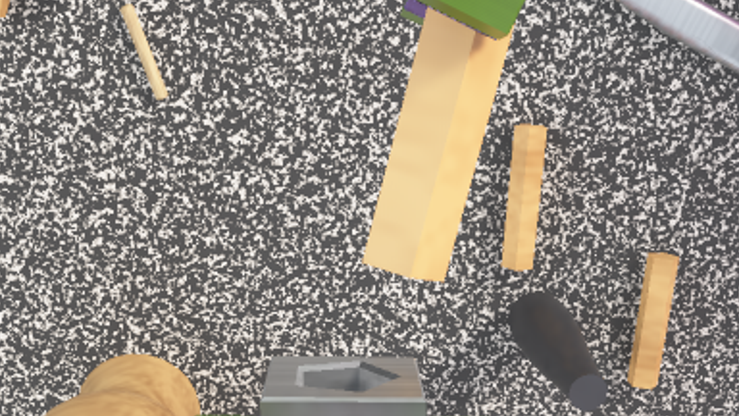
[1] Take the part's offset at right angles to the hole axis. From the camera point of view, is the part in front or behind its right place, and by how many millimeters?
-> Behind, 18 mm
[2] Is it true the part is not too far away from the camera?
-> No
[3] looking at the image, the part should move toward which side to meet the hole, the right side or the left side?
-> the left side
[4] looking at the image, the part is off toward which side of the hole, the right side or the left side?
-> the right side
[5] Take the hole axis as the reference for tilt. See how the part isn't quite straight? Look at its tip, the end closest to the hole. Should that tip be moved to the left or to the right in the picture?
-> Right
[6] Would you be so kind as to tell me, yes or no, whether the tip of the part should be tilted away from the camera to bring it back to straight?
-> Yes
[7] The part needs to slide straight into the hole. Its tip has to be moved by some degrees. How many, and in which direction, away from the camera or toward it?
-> 3 degrees, away from the camera.
